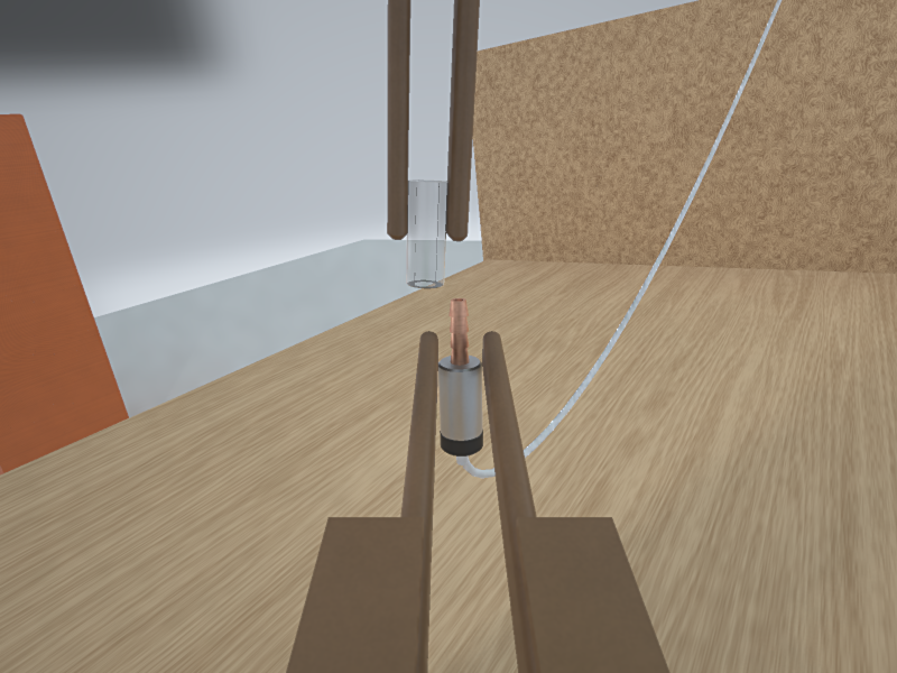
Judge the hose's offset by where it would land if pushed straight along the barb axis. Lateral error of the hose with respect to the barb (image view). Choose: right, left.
Left
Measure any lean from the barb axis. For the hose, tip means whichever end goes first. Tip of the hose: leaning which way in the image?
Left
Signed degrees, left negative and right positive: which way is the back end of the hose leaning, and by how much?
+4°
